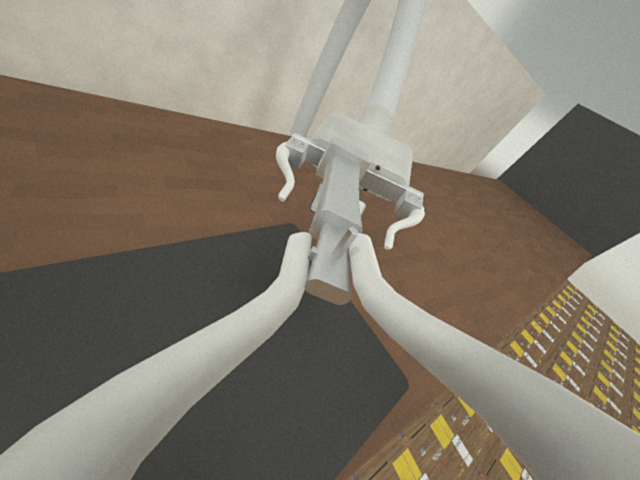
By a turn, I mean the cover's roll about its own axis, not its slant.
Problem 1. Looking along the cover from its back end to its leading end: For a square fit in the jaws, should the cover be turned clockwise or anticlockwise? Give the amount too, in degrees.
26.2° anticlockwise

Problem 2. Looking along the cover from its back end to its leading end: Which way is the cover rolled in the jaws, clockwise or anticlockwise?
clockwise

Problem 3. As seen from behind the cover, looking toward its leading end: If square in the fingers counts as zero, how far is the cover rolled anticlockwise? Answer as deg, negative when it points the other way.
-26.2
